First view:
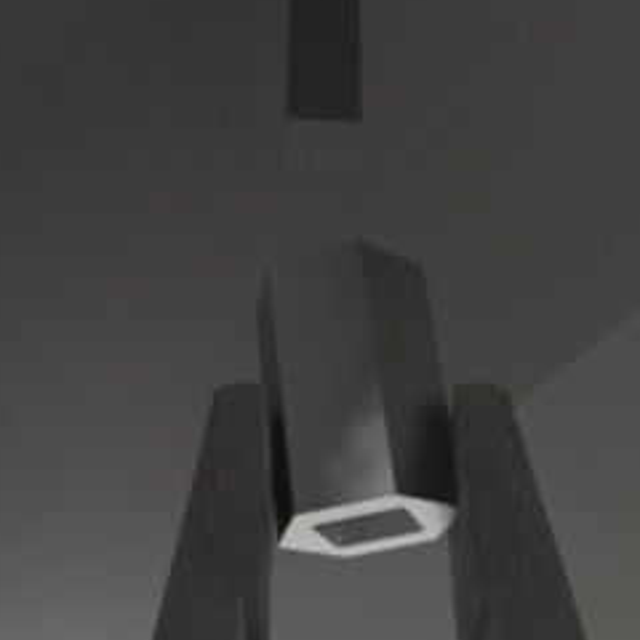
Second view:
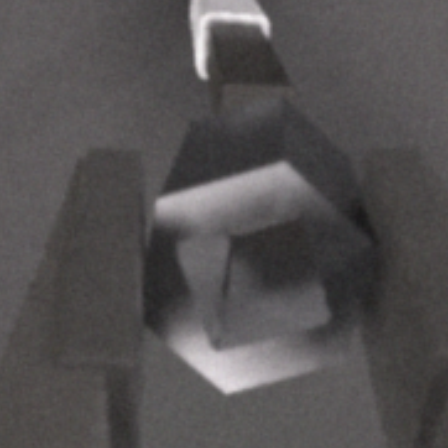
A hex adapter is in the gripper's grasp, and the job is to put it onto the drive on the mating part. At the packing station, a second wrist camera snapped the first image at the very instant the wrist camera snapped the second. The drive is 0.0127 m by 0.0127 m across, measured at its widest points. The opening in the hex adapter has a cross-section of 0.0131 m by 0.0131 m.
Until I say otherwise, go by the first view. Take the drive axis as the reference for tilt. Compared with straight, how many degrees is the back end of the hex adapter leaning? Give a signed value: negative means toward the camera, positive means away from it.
+5°
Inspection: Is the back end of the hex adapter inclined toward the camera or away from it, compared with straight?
The back end is inclined 5° away from the camera.
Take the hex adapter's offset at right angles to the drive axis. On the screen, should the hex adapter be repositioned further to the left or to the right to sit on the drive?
It should be repositioned further to the left.
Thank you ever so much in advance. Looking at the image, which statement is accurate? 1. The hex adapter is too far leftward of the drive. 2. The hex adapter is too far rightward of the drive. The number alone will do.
2
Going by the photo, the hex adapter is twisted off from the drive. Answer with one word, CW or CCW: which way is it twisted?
CCW
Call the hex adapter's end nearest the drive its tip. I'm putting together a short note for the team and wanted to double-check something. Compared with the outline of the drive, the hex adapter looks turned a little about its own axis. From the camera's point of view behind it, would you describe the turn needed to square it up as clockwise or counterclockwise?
Clockwise
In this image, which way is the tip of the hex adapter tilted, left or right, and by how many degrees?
Left, 6 degrees
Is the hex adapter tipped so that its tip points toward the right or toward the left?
Its tip points toward the left.
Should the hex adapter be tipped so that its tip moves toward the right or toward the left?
Its tip should move toward the right.
